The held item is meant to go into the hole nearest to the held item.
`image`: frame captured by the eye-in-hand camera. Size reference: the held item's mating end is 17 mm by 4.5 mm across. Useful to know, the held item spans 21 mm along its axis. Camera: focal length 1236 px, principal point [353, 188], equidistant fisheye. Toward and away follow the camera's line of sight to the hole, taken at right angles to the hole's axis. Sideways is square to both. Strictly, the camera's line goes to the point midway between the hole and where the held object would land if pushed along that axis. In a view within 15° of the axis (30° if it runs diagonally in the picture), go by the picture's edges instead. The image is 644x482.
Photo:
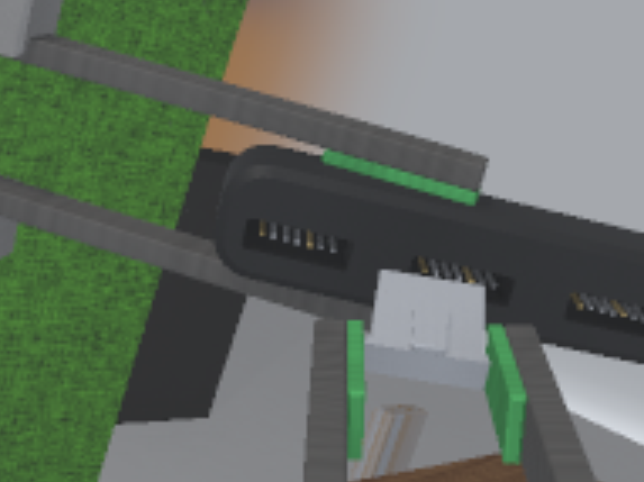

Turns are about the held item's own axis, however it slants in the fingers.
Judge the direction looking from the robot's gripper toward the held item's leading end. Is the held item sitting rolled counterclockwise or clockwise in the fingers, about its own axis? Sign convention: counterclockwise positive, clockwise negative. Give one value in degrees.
-5.5
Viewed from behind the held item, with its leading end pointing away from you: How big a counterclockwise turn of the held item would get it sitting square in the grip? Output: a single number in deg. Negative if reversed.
5.5
